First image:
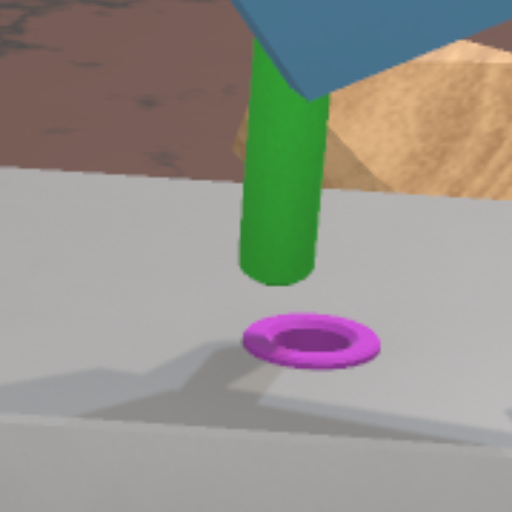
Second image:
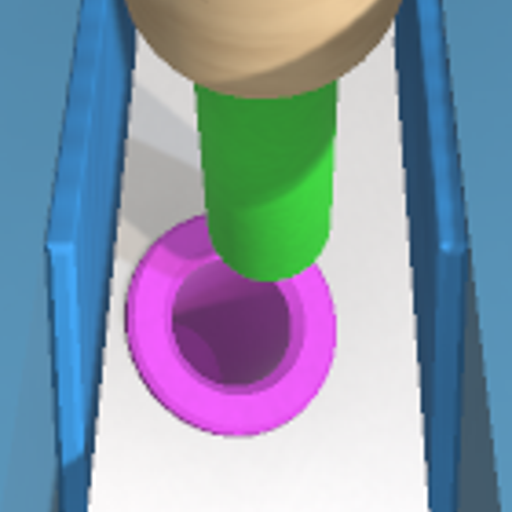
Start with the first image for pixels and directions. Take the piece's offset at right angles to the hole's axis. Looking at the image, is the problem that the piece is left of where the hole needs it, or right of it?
It's left of it.

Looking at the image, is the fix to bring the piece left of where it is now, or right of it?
The fix is to bring it right.

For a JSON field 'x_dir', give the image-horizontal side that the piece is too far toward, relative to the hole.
left

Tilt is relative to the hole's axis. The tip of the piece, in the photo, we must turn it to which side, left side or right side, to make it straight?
right

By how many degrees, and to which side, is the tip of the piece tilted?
1.5° to the left

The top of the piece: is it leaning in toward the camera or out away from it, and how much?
In toward the camera, 18.2 degrees

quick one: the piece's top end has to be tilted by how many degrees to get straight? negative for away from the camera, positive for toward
-18.2°
